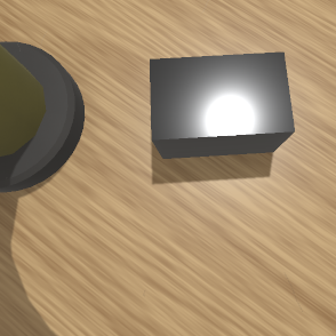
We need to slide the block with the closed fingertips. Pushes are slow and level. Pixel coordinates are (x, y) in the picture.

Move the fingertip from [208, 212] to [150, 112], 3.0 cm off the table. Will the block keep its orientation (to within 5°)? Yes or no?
No
